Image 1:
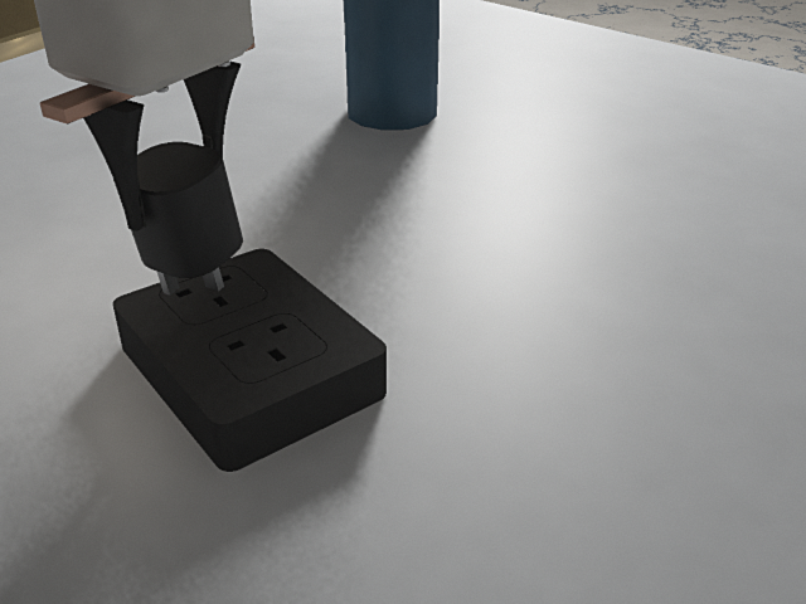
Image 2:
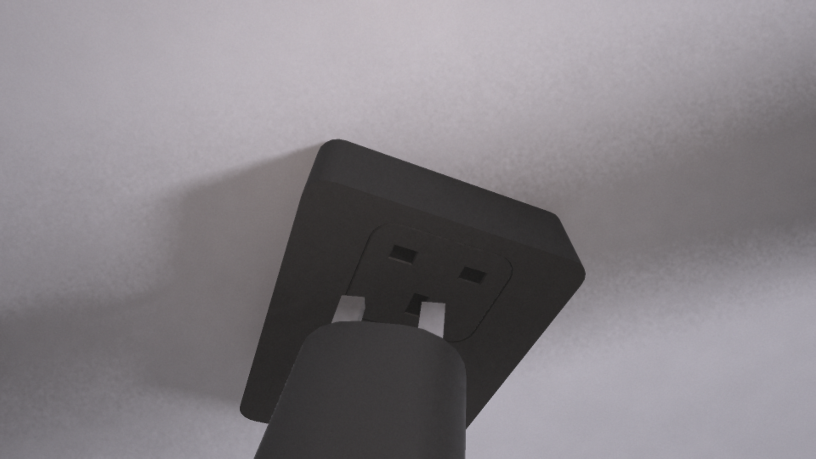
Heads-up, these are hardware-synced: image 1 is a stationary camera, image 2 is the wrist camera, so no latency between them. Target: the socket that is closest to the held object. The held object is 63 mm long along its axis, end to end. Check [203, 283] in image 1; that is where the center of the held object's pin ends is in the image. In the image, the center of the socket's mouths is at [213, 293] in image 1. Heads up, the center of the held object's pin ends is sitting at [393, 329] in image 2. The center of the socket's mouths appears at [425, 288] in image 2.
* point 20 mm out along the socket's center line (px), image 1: [208, 258]
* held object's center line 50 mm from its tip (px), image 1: [175, 191]
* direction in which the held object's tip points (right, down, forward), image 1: [0.10, 0.78, 0.62]
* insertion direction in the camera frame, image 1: [-0.01, 0.83, 0.56]
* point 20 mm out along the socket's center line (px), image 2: [428, 339]
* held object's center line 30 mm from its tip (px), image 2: [375, 421]
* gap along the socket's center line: 0.0127 m
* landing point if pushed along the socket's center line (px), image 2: [394, 298]
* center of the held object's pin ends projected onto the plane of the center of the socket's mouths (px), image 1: [206, 305]

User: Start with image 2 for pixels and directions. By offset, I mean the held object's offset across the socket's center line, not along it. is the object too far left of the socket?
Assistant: yes

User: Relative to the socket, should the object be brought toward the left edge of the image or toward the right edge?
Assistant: It should be brought toward the right edge.

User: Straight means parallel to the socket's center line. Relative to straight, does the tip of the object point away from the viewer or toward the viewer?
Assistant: away

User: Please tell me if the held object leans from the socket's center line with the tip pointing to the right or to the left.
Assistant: right

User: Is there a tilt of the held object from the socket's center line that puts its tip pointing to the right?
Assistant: yes

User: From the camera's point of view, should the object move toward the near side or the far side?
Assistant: Toward the near side.

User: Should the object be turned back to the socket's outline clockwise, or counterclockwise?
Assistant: clockwise

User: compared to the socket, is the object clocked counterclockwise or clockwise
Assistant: counterclockwise

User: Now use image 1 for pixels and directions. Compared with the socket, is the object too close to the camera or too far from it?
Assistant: Too close
